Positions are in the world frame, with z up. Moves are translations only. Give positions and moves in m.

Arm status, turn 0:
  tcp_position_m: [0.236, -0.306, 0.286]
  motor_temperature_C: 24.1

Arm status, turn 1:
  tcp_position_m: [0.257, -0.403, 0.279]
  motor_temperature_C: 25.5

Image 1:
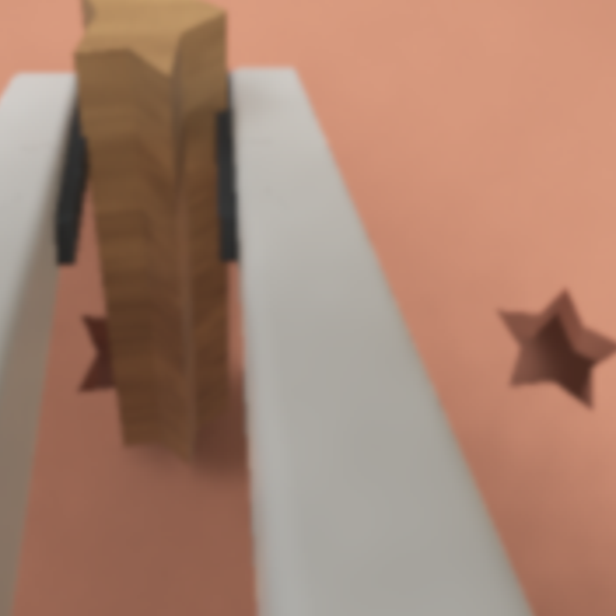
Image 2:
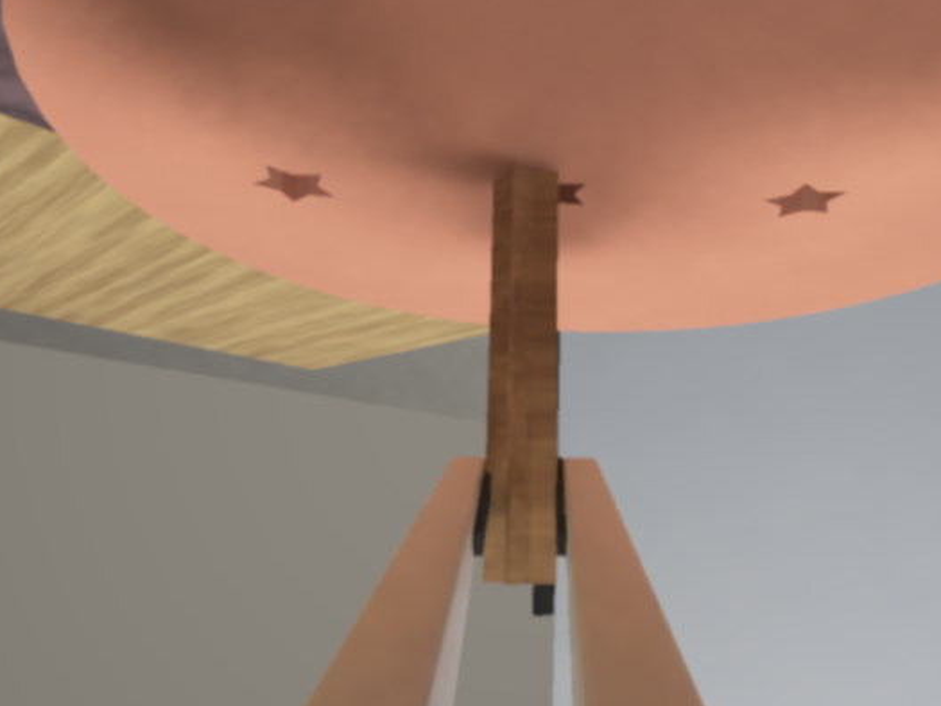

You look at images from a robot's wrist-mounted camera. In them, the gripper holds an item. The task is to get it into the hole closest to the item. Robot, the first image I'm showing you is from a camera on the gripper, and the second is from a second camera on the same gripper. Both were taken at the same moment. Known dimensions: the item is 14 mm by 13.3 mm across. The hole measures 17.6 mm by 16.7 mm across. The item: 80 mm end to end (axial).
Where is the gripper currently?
[0.257, -0.403, 0.279]
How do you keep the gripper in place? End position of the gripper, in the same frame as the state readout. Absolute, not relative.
[0.257, -0.403, 0.279]
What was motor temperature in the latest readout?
25.5 C
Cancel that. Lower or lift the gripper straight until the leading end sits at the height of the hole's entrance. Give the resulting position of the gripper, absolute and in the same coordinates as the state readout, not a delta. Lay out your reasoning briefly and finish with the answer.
Now at [0.257, -0.403, 0.279]
Move by [0.000, 0.000, -0.001]
x: 0.257 + 0.000 = 0.257
y: -0.403 + 0.000 = -0.403
z: 0.279 - 0.001 = 0.278
Answer: [0.257, -0.403, 0.278]
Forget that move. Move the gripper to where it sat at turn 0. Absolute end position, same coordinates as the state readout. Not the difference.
[0.236, -0.306, 0.286]
